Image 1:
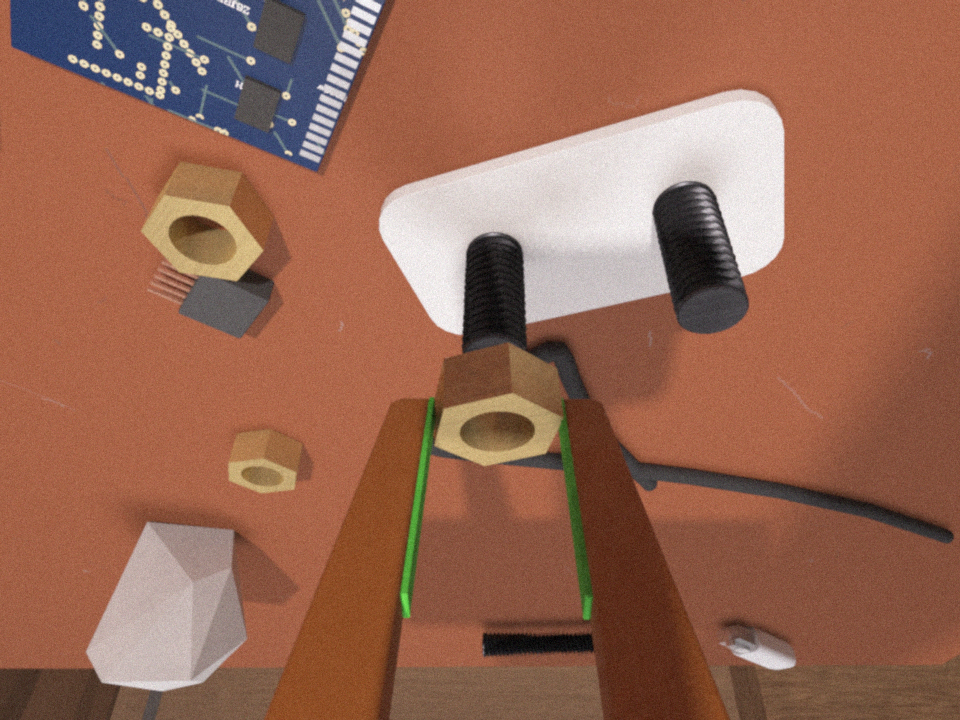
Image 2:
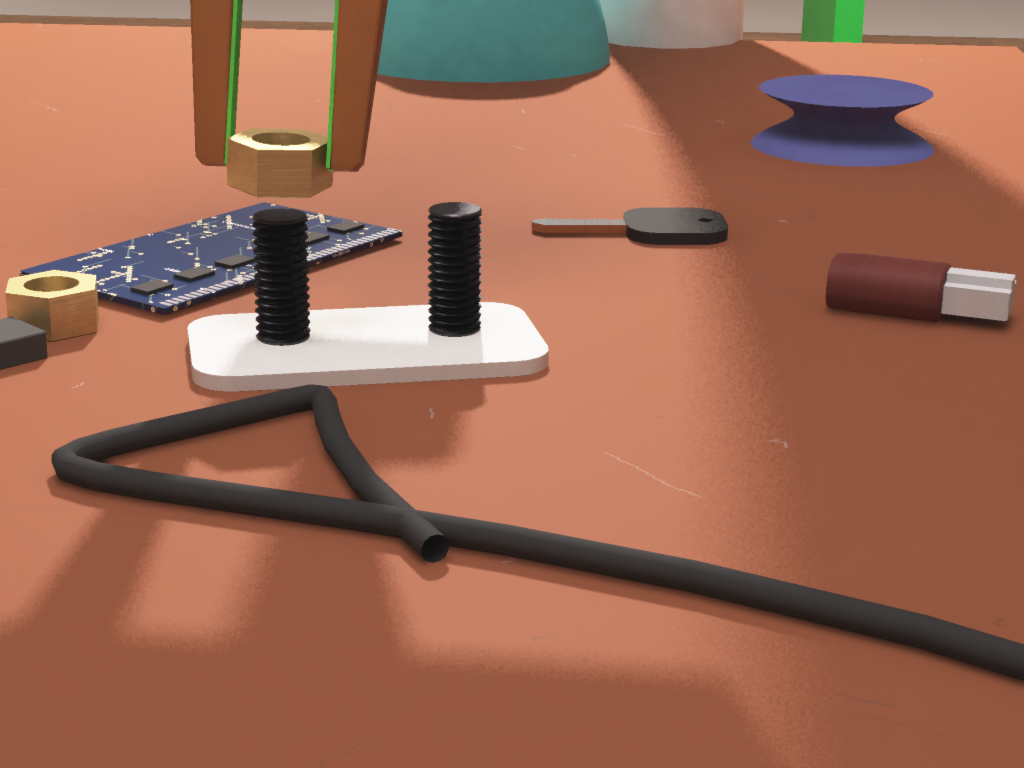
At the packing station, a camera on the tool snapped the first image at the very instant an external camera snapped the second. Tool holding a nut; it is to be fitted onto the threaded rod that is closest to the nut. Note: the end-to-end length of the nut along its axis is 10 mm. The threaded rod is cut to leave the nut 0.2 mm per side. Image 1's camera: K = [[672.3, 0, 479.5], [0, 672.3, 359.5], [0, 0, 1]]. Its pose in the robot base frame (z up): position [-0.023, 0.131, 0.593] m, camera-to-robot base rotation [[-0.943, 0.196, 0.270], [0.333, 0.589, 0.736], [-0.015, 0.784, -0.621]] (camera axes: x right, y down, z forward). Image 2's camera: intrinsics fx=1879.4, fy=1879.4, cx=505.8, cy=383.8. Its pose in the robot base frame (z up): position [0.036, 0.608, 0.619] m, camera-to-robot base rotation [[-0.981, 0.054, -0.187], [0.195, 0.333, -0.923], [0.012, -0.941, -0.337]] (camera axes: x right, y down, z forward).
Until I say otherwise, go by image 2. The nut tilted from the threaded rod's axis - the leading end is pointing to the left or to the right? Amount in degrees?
Left, 3°

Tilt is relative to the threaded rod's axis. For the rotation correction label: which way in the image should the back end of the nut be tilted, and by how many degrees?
Left, 3°

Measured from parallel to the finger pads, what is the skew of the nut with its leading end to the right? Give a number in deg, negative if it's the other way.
-3

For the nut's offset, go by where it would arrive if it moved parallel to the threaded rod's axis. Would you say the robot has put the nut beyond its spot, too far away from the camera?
Yes
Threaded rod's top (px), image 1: (494, 357)
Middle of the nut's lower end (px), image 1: (494, 381)
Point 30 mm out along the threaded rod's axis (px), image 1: (494, 513)
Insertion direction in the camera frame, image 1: [0.01, -0.78, 0.62]
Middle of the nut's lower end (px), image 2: (280, 186)
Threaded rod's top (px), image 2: (279, 214)
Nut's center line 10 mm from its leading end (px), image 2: (280, 139)
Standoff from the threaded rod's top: 6 mm
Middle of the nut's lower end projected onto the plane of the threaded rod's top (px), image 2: (280, 213)
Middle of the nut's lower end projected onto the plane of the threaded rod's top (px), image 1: (494, 355)
